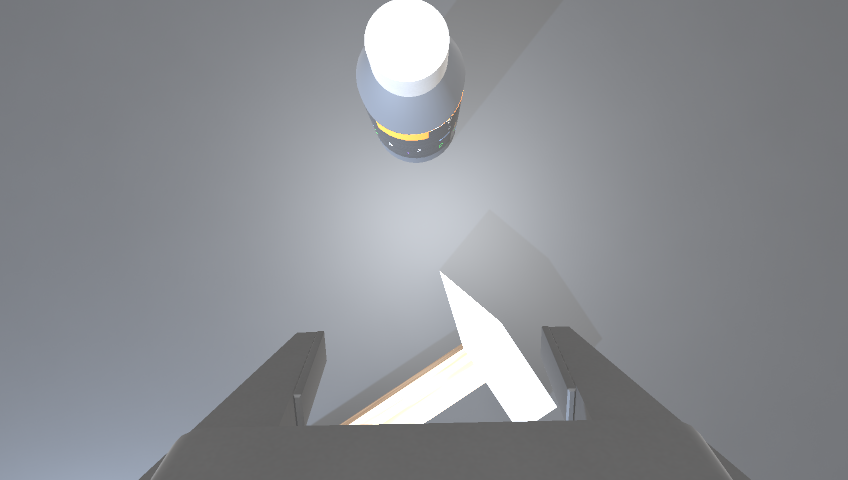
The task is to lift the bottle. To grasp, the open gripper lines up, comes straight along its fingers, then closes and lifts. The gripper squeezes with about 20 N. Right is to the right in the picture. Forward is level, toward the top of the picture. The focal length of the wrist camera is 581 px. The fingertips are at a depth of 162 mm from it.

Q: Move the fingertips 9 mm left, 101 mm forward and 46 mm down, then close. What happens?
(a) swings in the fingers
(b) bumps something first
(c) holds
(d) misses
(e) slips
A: c
